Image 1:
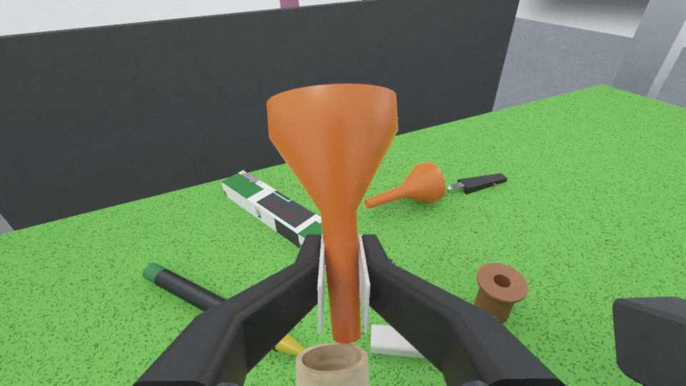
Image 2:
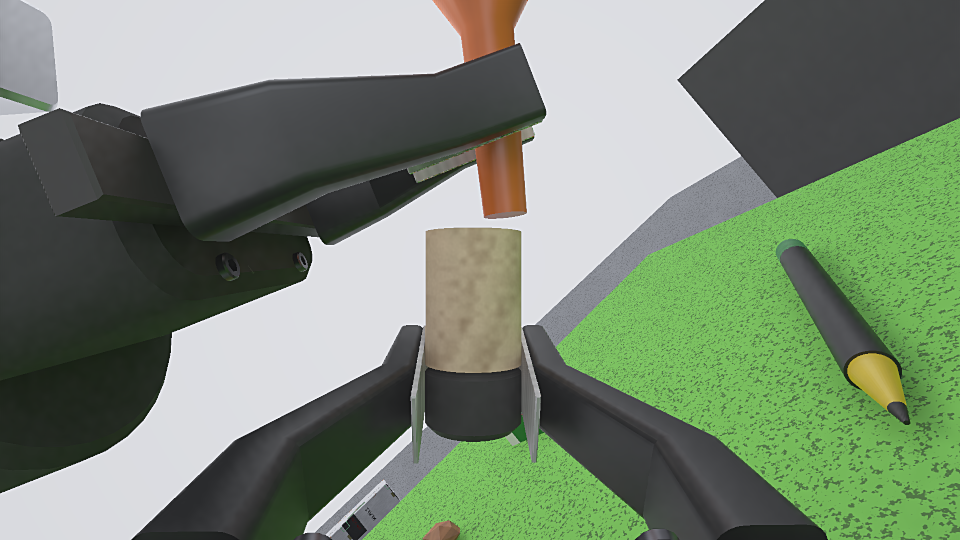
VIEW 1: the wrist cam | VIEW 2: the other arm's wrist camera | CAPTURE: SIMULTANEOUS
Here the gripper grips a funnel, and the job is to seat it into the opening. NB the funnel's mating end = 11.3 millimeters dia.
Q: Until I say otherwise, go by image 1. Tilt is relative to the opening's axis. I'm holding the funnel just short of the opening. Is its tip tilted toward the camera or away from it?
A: Away from the camera.
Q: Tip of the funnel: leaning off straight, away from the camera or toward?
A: Away
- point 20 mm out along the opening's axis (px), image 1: (328, 286)
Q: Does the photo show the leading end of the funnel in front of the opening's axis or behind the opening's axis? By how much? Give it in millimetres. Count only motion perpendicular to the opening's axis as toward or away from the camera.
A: 6.6 mm behind
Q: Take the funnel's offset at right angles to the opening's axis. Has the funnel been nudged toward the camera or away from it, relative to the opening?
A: Away from it
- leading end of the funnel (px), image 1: (346, 336)
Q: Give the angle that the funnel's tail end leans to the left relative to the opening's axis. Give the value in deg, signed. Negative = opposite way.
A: 1
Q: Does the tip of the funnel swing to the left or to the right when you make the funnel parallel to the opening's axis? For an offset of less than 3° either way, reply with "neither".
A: neither
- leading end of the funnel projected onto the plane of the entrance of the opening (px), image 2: (505, 230)
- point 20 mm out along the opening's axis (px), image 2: (473, 141)
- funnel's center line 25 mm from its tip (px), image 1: (341, 256)
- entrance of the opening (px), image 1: (331, 356)
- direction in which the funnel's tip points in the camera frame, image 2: [0.10, 0.99, -0.04]
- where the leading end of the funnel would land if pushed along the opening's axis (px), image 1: (347, 346)
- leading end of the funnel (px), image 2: (505, 215)
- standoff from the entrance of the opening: 3.1 mm
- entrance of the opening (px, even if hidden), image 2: (473, 232)
